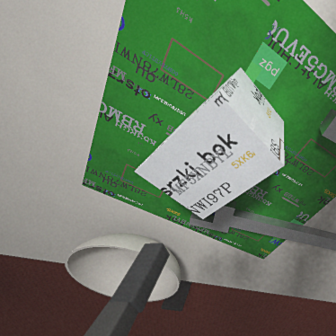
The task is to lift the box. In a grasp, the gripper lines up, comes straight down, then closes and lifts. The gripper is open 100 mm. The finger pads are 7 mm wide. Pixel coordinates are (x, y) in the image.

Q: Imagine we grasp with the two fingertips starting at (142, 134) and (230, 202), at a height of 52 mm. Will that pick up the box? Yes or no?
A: Yes
